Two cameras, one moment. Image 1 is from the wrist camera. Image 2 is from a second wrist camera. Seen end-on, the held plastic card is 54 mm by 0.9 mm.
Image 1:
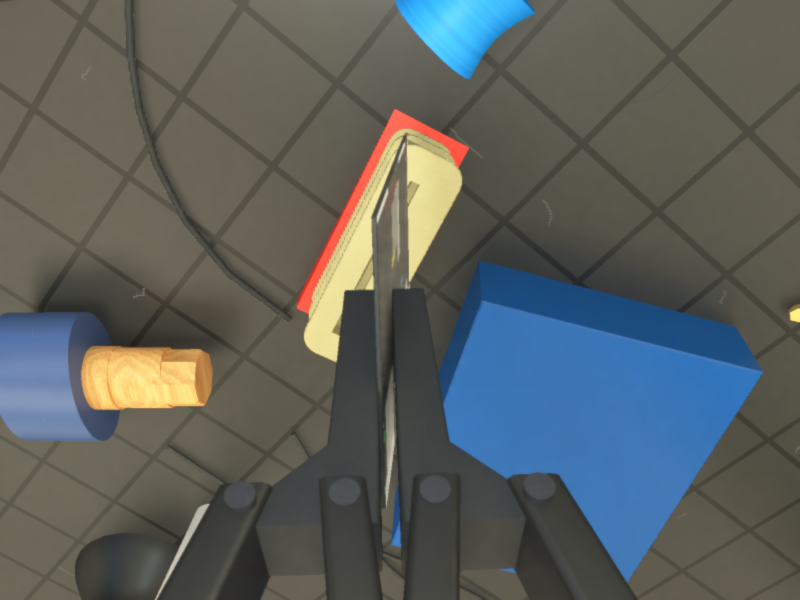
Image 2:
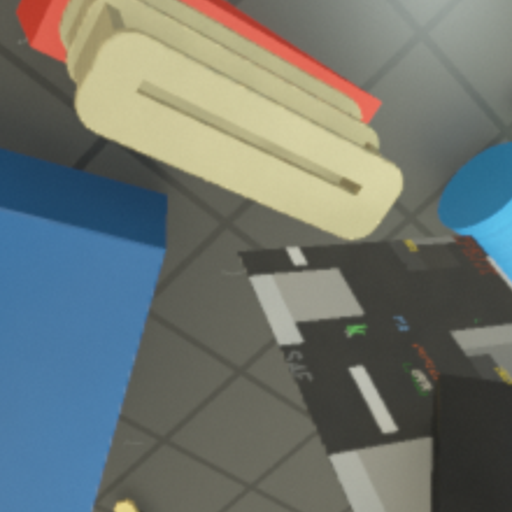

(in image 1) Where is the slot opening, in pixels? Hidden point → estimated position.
[374, 261]

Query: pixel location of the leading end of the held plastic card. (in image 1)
[406, 234]

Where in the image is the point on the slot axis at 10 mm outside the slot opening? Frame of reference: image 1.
[373, 271]

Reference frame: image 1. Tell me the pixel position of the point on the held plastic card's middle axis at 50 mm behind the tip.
[394, 298]

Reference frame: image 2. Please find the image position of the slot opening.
[260, 143]

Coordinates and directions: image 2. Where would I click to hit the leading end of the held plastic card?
[361, 243]

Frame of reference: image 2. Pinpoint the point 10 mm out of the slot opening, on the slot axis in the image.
[271, 166]

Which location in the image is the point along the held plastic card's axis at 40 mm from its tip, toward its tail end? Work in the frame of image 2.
[429, 348]

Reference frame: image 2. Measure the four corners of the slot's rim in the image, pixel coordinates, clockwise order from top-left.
[142, 79], [363, 186], [356, 196], [135, 92]

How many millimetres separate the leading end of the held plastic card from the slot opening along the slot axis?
27.0 mm

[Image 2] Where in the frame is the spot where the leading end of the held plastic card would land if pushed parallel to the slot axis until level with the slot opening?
[326, 179]

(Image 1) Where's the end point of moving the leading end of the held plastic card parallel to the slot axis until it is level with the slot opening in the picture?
[403, 210]

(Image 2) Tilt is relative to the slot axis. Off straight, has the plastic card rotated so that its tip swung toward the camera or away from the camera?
Away from the camera

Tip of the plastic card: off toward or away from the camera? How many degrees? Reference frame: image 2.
Away, 5°

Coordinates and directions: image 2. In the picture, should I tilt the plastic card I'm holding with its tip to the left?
No

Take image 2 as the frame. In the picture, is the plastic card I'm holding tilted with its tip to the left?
Yes

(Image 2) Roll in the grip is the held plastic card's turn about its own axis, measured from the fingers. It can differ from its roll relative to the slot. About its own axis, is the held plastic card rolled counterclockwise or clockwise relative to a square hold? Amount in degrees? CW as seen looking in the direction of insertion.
0 degrees

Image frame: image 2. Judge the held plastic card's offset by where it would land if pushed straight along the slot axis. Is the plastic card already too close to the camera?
No

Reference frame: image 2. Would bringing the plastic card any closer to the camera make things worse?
No

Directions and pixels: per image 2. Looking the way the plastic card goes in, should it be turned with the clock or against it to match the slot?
With it

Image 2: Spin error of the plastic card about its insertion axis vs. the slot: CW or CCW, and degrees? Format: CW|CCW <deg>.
CCW 28

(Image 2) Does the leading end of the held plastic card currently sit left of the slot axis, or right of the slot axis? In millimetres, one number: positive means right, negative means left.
+10.0

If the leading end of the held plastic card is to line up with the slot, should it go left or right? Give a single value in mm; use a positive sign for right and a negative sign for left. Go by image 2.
-10.0

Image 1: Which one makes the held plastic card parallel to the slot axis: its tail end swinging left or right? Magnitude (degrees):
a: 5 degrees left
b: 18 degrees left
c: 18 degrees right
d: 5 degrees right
d

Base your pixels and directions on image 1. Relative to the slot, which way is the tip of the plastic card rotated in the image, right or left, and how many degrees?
Right, 5 degrees
